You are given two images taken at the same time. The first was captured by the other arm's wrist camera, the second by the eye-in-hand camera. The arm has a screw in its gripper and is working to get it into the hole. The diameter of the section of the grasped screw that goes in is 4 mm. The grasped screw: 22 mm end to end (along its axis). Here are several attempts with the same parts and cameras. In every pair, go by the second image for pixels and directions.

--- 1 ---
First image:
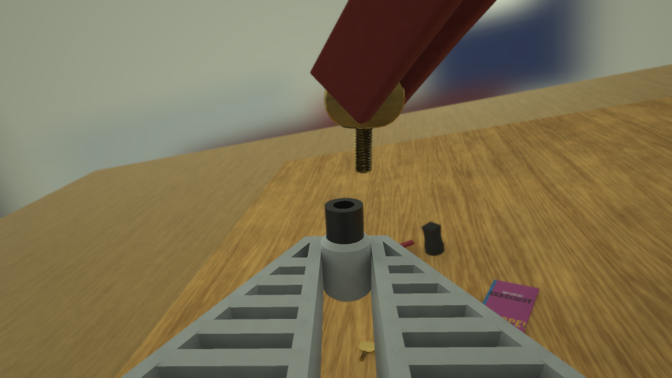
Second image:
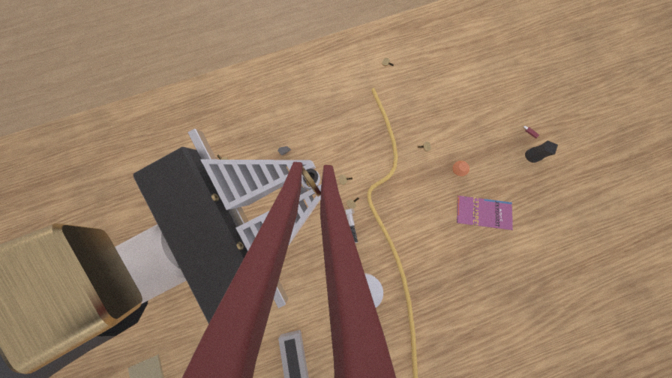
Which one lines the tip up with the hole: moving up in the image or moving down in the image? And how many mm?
up, 5.4 mm
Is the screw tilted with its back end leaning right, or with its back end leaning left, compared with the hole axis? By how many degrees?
left, 0.3°
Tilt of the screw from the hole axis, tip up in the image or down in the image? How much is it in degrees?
up, 3.0°
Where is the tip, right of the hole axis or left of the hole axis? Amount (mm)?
left, 0.2 mm
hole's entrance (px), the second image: (310, 176)
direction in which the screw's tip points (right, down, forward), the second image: [-0.11, 0.04, 0.99]

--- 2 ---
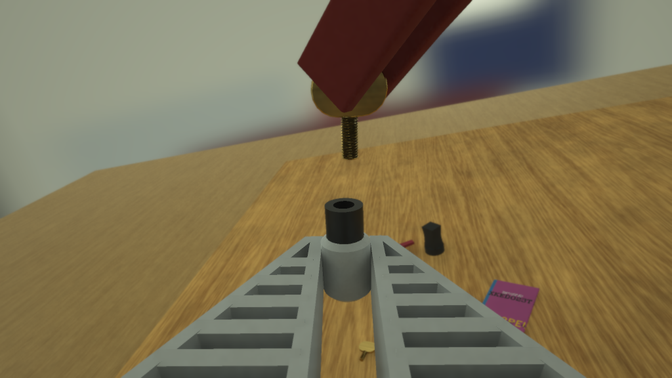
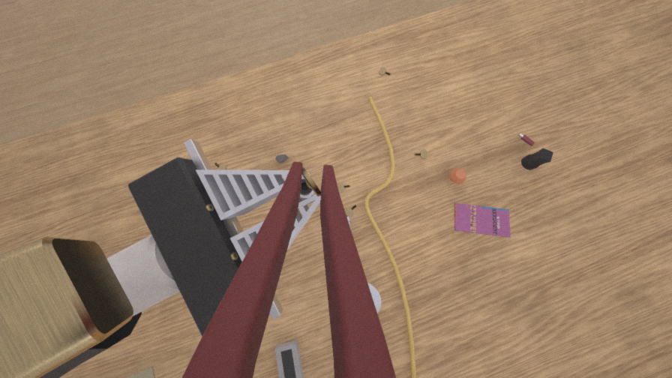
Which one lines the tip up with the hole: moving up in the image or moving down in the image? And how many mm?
up, 0.4 mm
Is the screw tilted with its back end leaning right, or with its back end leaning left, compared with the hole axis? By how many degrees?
left, 1.5°
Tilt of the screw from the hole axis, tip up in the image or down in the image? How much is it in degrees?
up, 2.5°
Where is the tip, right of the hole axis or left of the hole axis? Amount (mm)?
right, 3.3 mm
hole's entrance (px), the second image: (304, 186)
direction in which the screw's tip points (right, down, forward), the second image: [-0.09, 0.08, 0.99]

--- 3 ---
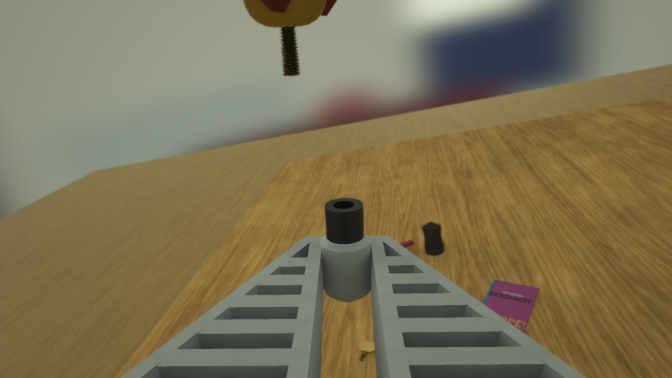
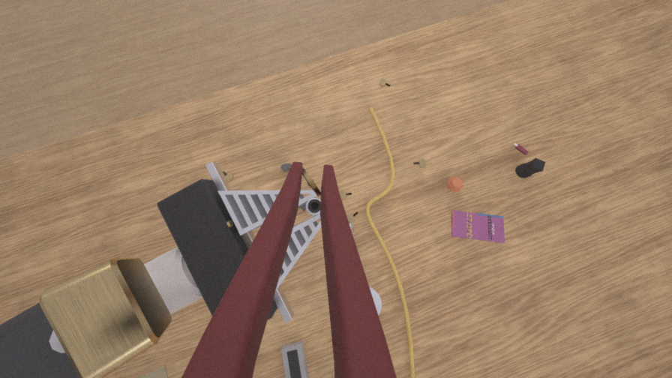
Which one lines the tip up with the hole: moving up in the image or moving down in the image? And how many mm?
down, 10.2 mm
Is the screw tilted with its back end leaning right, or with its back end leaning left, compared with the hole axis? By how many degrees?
left, 4.0°
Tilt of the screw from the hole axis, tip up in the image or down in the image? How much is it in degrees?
up, 2.9°
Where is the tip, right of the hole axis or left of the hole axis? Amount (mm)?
left, 2.5 mm
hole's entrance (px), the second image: (314, 205)
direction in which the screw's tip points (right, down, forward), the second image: [-0.04, 0.07, 1.00]

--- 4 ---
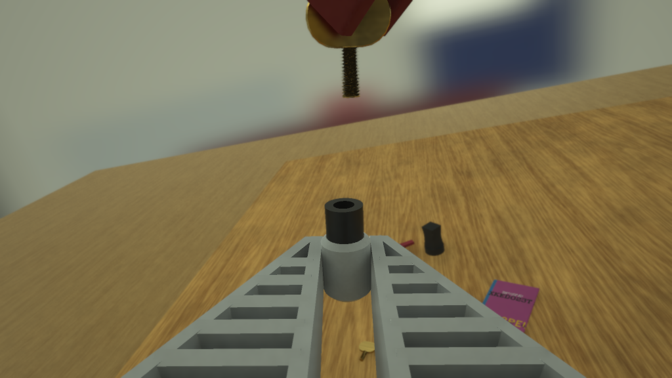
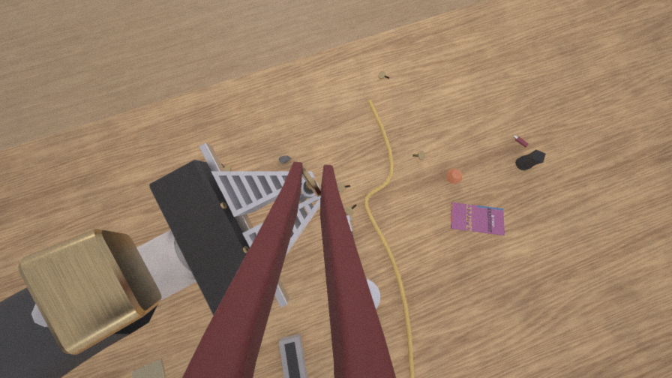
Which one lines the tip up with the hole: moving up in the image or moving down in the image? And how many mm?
up, 3.2 mm
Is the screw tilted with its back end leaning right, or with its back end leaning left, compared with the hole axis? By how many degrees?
0.0°
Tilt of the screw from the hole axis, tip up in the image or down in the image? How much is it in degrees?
0.0°
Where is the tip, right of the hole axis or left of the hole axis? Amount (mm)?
left, 0.4 mm
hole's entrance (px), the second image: (310, 186)
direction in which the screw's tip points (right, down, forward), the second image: [-0.11, 0.12, 0.99]
